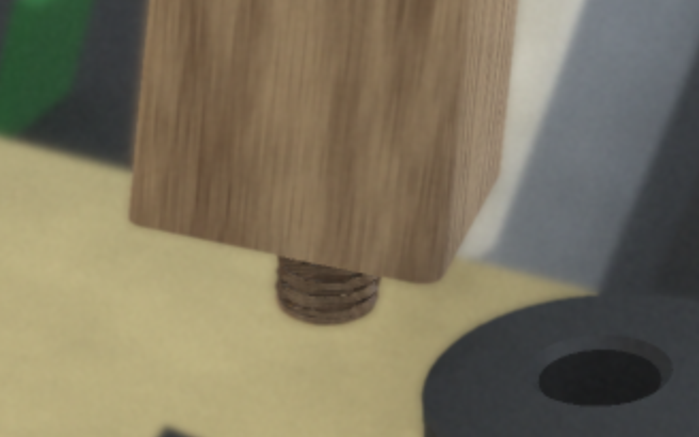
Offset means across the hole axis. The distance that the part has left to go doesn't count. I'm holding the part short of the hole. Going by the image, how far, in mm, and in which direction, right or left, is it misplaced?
25.0 mm, left
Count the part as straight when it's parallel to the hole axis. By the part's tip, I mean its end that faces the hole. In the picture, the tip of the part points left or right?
left
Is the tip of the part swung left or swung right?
It's swung left.
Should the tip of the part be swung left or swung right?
It should be swung right.
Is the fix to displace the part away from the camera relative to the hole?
No
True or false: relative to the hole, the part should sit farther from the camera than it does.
False
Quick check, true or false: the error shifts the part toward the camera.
False
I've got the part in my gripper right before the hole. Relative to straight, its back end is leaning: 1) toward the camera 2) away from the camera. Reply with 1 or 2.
1
